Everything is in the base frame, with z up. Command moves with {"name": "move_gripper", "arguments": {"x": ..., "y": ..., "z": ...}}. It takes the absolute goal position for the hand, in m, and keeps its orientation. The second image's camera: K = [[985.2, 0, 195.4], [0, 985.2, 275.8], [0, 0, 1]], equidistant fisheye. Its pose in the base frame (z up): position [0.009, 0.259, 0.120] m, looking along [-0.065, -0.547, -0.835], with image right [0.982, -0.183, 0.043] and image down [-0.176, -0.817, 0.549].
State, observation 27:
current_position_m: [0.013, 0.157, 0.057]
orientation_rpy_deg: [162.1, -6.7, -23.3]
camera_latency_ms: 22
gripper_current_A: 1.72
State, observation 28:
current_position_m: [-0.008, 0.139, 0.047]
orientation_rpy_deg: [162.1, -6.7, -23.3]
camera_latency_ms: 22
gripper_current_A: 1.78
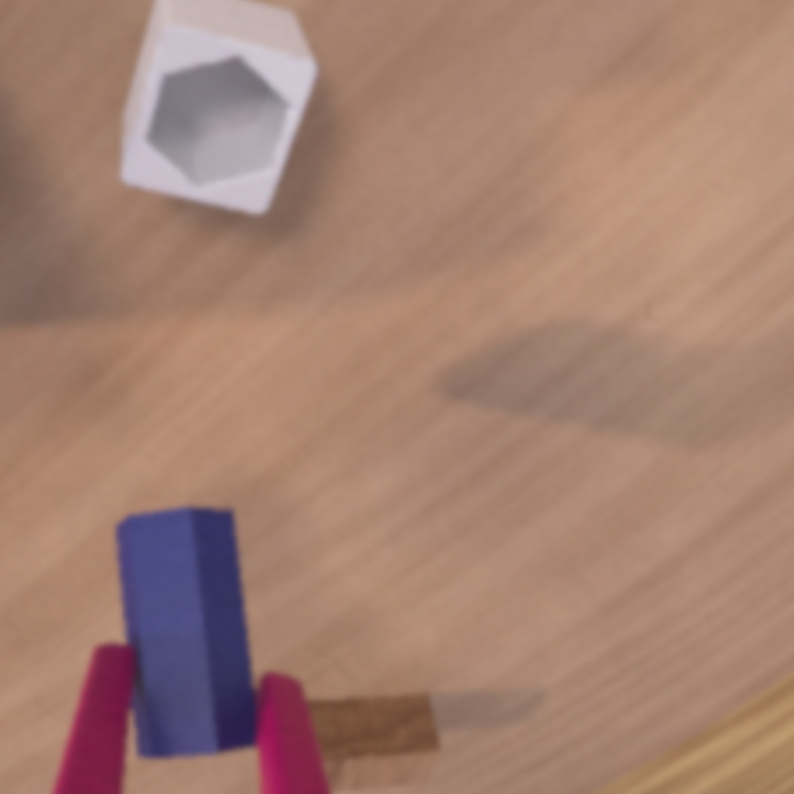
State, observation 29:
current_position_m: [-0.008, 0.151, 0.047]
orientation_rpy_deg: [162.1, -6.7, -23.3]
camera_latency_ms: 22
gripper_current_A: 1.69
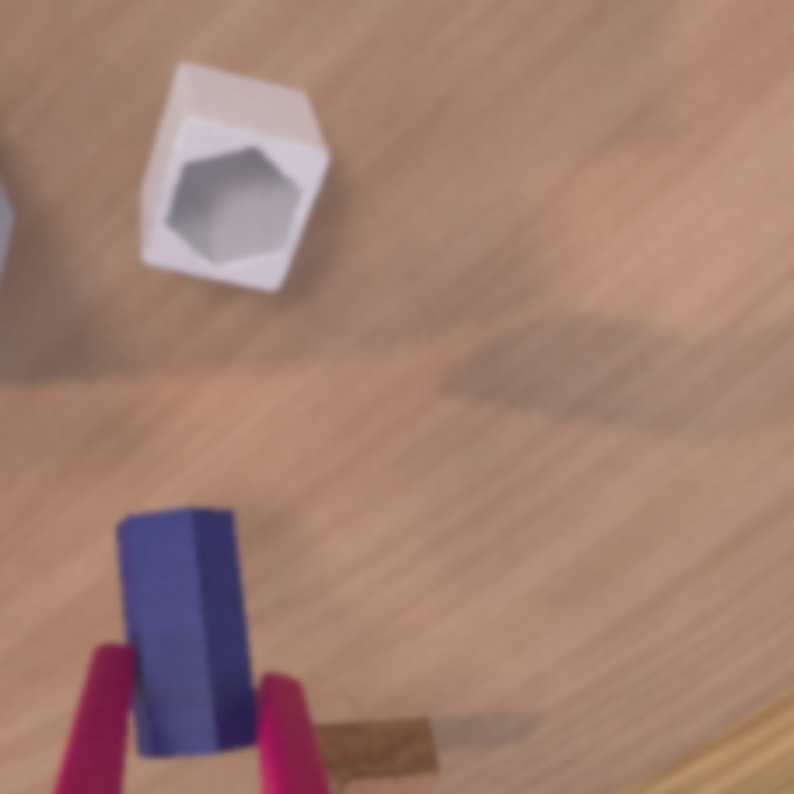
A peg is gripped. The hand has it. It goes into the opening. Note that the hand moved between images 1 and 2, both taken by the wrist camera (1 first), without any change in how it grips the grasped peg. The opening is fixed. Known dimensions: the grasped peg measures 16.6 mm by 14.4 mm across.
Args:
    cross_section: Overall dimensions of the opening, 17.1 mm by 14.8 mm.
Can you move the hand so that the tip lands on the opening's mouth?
{"name": "move_gripper", "arguments": {"x": 0.007, "y": 0.189, "z": 0.035}}
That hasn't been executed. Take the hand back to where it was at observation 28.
{"name": "move_gripper", "arguments": {"x": -0.008, "y": 0.139, "z": 0.047}}
